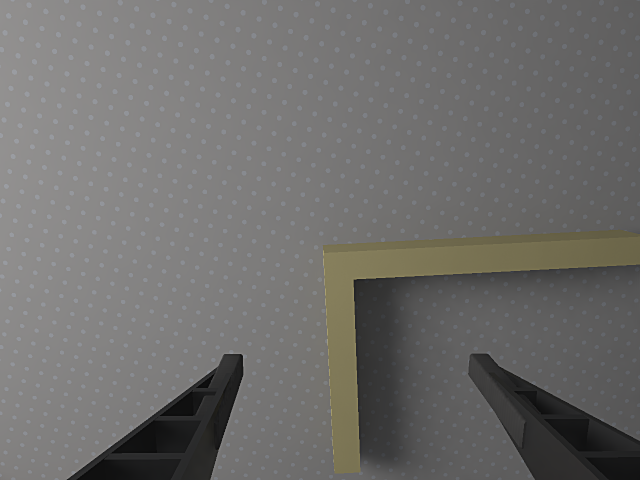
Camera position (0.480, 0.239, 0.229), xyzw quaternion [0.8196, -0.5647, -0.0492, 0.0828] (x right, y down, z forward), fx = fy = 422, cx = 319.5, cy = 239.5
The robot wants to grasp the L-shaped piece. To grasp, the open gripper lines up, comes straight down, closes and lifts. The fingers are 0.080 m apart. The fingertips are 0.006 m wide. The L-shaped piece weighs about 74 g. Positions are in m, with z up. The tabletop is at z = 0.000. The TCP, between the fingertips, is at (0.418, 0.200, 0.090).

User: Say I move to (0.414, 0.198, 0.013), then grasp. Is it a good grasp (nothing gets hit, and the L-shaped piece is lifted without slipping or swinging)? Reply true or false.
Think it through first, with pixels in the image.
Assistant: Open fingertips: (267, 303) and (416, 303)
Their height above the table: 0.013 m
Way in: clear.
The fingers overlap it by 0.007 m from their tips.
Width at the pads: 0.014 m
Once gripped, the pads press on it head-on.
Weight: about 74 g
Center of mass: (421, 303), 0.044 m horizontally from the middle of where it's gripped
The pads can hold that.
Answer: true

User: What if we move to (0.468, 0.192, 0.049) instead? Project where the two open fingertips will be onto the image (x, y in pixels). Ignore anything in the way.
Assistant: (312, 224) and (497, 224)

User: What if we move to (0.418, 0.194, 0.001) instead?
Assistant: (278, 291) and (419, 291)

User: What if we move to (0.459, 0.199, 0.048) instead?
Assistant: (291, 236) and (474, 236)

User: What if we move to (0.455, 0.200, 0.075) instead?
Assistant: (282, 259) and (494, 259)

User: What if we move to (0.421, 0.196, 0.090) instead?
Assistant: (255, 360) and (480, 360)

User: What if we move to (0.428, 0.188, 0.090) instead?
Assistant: (284, 352) and (510, 351)

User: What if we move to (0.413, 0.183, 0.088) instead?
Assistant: (284, 388) and (503, 387)
